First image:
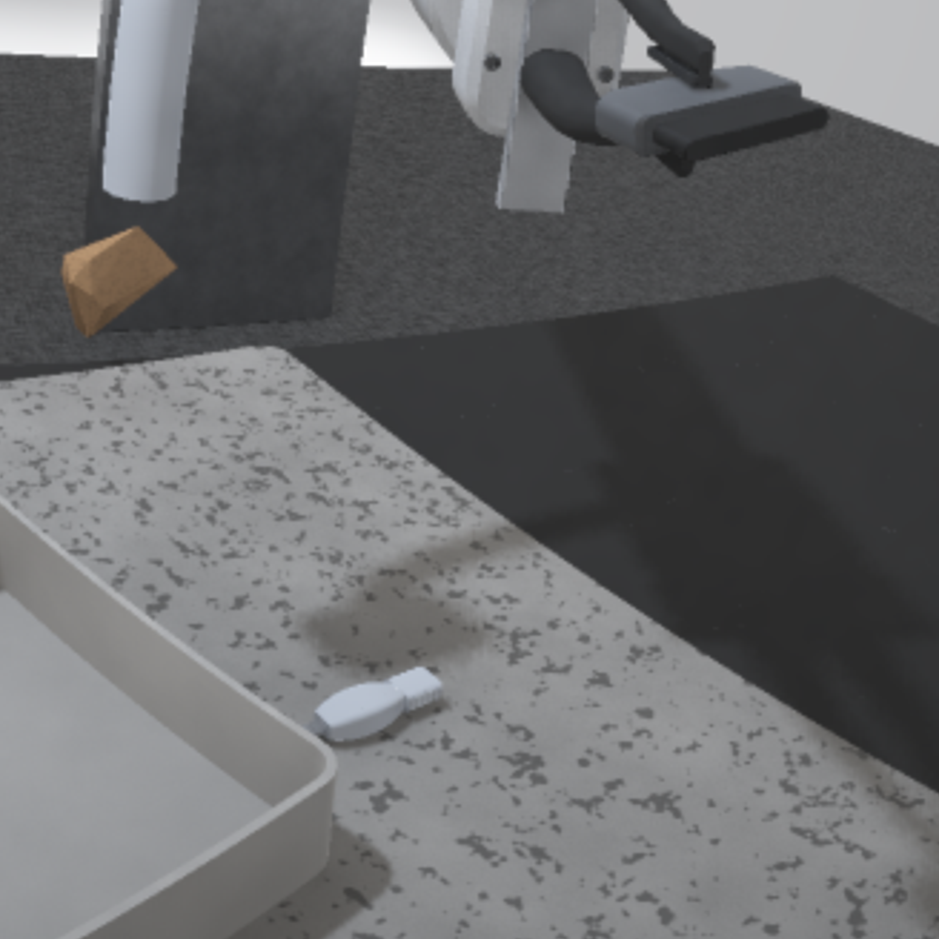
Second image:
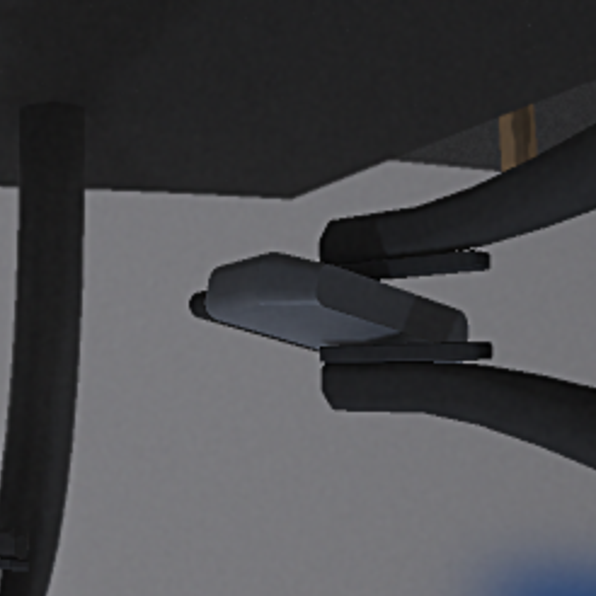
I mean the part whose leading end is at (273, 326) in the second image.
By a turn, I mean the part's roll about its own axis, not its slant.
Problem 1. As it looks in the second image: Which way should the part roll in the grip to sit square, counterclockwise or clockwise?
counterclockwise
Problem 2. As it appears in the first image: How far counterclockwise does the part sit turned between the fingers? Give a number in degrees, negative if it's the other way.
12.8
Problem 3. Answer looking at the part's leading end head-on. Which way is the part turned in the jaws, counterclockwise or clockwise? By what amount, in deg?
counterclockwise, 12.8°
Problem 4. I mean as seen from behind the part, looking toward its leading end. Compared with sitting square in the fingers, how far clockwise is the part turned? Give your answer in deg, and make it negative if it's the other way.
12.8
